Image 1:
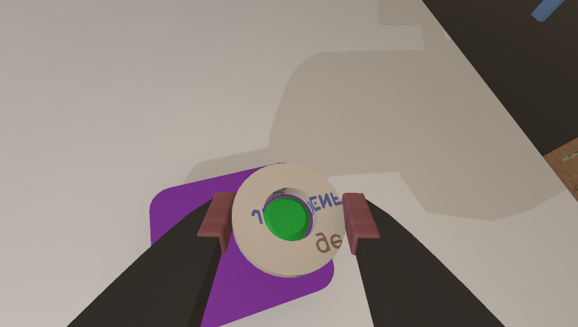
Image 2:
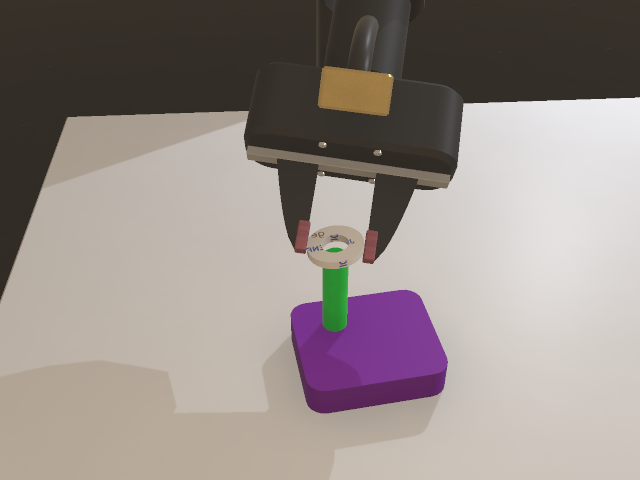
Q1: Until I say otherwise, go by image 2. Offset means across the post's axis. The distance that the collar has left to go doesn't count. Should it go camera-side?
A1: Yes.
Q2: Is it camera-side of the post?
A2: No.
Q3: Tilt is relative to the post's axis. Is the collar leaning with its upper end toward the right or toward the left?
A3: Its upper end is leaning toward the left.
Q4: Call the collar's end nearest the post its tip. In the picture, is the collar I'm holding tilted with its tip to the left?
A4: No
